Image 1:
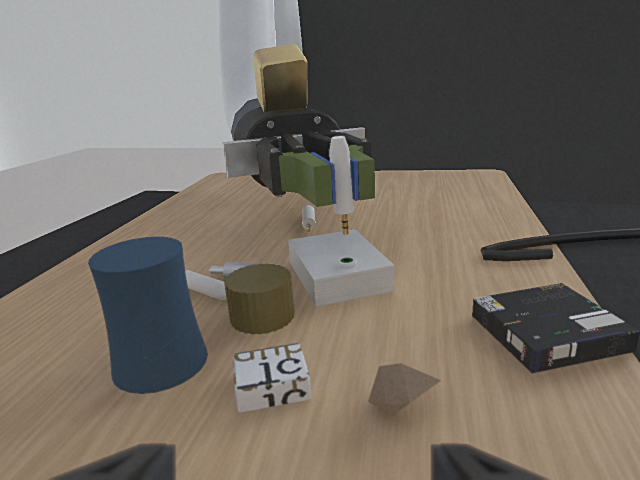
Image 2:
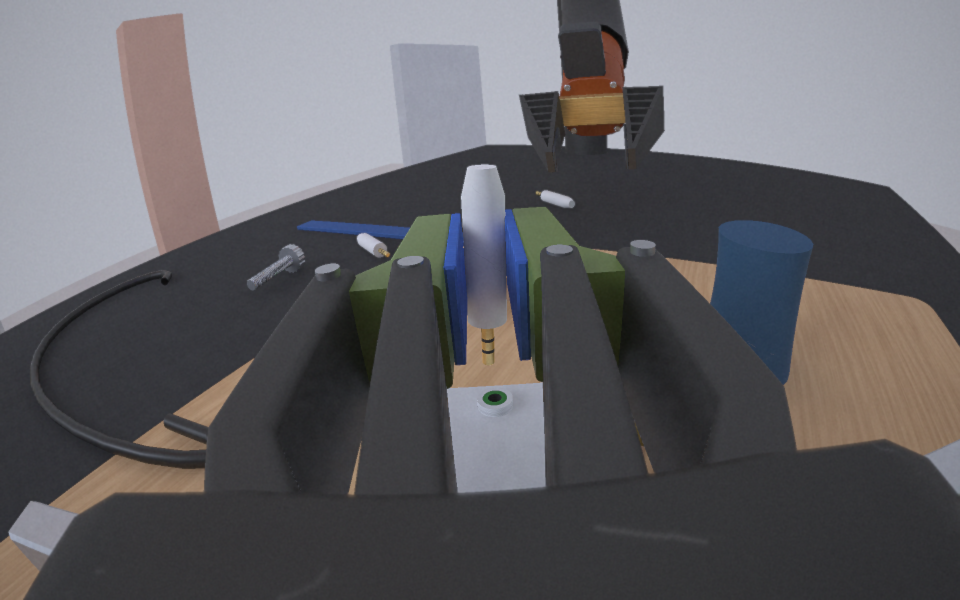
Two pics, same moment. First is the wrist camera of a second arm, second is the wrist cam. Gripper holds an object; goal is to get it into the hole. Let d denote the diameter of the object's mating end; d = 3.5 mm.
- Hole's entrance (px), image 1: (346,260)
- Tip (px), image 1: (345,234)
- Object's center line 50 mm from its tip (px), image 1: (338,145)
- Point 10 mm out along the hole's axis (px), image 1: (346,243)
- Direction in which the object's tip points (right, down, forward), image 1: [0.10, 0.92, 0.38]
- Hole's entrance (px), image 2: (494,397)
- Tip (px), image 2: (488,363)
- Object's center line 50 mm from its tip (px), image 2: (482,185)
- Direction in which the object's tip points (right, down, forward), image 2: [0.05, 0.90, 0.44]
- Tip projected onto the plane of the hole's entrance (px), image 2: (491,403)
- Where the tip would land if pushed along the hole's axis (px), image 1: (346,258)

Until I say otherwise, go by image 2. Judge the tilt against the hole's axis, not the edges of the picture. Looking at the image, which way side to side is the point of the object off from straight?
Left

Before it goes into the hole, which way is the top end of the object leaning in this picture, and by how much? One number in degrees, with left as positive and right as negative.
-2°

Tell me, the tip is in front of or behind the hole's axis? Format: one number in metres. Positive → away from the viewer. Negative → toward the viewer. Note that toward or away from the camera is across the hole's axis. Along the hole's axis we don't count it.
-0.0027

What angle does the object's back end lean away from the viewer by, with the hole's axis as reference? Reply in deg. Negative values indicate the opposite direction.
0
